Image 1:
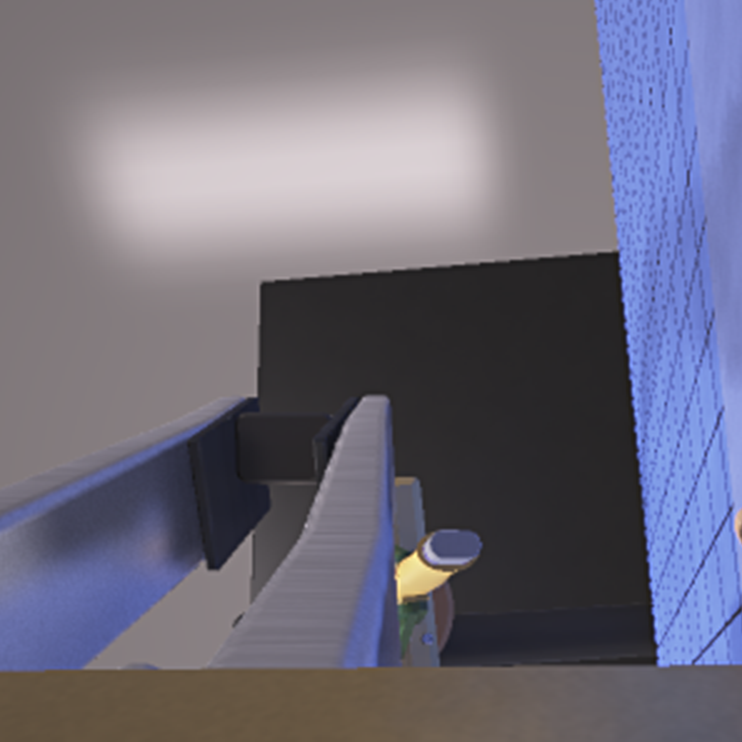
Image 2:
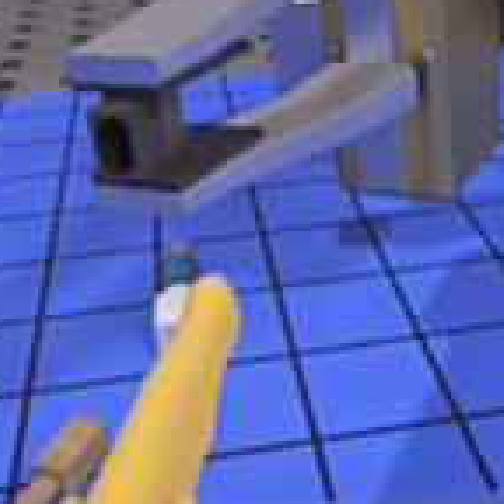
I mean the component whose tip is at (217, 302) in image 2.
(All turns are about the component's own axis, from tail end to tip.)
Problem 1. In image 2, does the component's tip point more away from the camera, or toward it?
Away
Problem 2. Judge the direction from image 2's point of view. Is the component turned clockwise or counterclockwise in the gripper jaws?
Counterclockwise
